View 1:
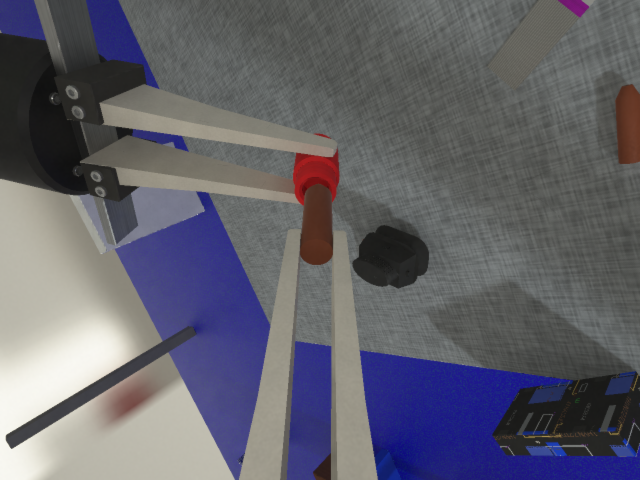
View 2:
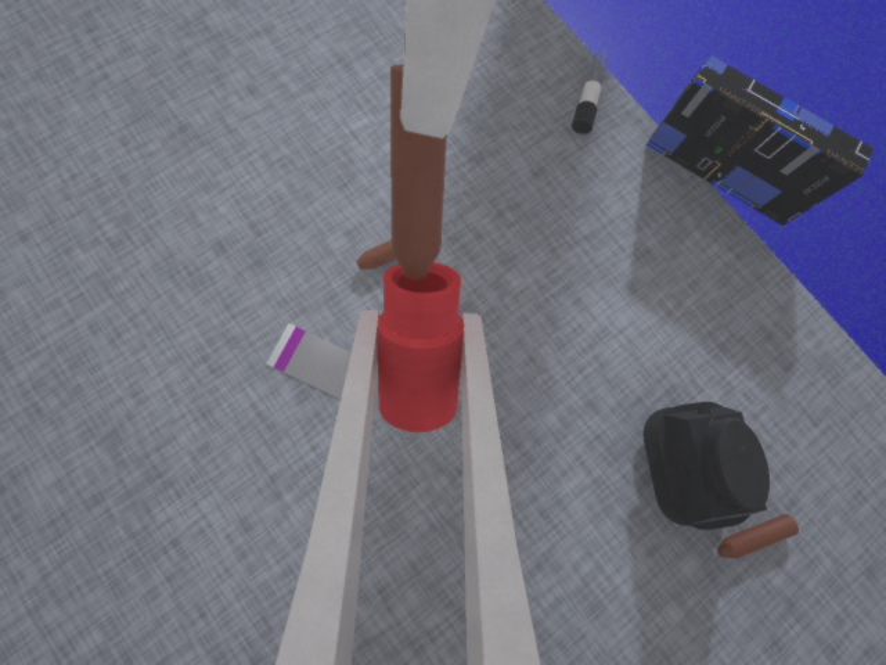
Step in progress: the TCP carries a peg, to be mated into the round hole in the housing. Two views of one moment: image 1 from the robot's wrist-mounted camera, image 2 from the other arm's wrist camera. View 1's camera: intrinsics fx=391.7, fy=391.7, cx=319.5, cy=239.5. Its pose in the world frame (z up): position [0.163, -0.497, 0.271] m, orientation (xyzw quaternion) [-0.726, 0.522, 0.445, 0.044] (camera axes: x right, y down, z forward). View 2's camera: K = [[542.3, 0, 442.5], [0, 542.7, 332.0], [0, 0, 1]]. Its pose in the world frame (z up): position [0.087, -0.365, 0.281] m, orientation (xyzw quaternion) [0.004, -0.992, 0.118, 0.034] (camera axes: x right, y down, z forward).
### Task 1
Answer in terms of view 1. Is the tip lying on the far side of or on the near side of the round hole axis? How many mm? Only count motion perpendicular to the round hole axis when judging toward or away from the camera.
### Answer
Near side, 1.5 mm
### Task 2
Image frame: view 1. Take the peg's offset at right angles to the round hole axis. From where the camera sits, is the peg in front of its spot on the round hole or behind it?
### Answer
in front
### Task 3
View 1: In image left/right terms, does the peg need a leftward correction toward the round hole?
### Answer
Yes
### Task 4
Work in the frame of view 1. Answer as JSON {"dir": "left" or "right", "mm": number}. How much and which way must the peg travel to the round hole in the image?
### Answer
{"dir": "left", "mm": 1.1}
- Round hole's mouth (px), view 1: (315, 191)
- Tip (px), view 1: (318, 188)
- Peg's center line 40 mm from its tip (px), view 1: (316, 251)
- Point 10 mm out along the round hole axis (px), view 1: (314, 204)
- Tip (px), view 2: (415, 274)
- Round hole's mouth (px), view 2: (422, 277)
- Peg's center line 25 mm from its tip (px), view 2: (418, 158)
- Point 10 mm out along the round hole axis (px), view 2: (423, 234)
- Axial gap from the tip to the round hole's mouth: 0.1 mm
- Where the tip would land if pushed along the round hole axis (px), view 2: (415, 275)
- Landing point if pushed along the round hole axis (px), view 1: (318, 188)
